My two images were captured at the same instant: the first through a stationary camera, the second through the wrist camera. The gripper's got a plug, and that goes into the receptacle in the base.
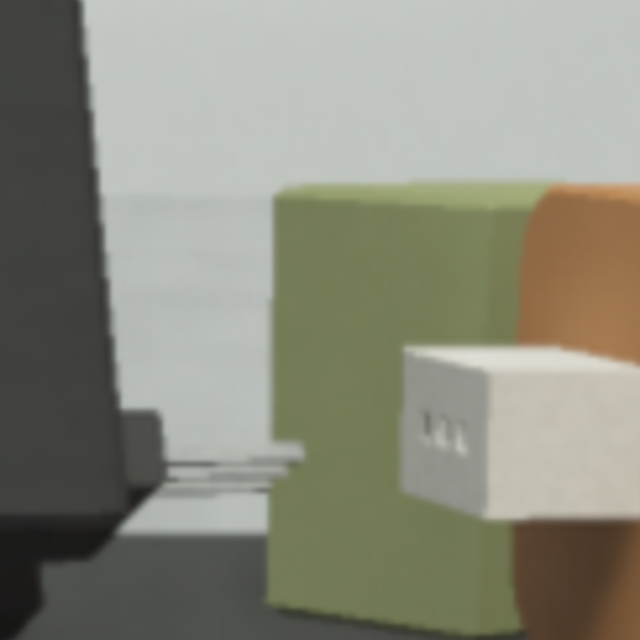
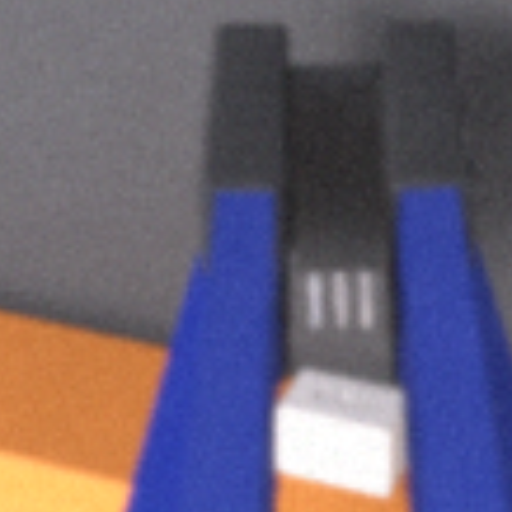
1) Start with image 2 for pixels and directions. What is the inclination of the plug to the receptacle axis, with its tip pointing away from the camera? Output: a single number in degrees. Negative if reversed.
-1
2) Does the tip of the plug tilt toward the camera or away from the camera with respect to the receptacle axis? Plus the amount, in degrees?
1° toward
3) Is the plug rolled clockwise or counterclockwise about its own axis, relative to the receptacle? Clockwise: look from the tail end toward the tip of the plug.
counterclockwise
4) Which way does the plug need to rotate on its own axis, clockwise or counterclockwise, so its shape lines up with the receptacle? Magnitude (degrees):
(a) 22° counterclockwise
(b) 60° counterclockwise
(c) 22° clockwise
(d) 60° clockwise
c
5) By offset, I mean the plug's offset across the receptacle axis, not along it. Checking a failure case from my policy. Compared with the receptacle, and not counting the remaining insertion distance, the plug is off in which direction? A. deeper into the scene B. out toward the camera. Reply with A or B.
A
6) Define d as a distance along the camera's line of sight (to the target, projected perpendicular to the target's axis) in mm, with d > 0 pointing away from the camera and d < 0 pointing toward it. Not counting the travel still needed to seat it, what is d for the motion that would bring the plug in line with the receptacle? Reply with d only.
-1.7
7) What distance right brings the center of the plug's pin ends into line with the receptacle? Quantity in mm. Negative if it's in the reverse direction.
0.2
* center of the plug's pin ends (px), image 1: (283, 468)
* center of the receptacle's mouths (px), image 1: (444, 432)
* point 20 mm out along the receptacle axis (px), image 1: (42, 438)
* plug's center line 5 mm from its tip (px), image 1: (183, 471)
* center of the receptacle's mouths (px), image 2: (344, 400)
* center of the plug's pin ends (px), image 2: (341, 324)
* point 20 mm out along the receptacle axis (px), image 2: (341, 235)
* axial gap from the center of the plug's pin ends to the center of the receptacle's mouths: 8.4 mm
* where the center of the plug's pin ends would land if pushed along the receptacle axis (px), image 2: (342, 390)
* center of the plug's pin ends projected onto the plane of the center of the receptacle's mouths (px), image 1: (449, 465)
